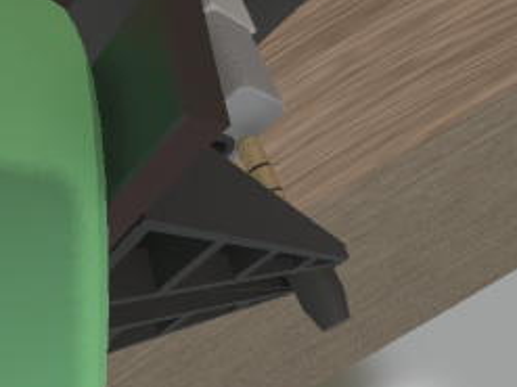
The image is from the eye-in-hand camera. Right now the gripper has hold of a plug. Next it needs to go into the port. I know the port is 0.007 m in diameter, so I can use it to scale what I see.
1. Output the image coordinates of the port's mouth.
[214, 149]
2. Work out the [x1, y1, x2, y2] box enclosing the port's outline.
[202, 140, 227, 158]
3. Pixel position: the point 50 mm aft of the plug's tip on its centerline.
[330, 312]
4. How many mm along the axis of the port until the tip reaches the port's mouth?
3.6 mm
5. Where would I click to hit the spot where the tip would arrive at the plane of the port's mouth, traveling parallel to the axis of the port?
[241, 130]
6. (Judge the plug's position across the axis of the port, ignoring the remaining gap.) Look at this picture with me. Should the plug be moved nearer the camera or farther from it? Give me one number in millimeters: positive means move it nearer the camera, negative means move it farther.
-2.8 mm
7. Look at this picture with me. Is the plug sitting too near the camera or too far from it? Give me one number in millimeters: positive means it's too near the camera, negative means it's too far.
+2.8 mm
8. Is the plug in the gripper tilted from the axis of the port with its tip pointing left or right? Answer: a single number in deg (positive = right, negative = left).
-2
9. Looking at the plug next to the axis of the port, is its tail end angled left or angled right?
Right
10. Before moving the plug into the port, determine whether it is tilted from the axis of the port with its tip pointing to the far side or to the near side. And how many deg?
Near side, 11°
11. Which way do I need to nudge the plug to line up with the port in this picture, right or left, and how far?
Left, 8.5 mm
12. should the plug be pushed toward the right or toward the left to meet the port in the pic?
toward the left
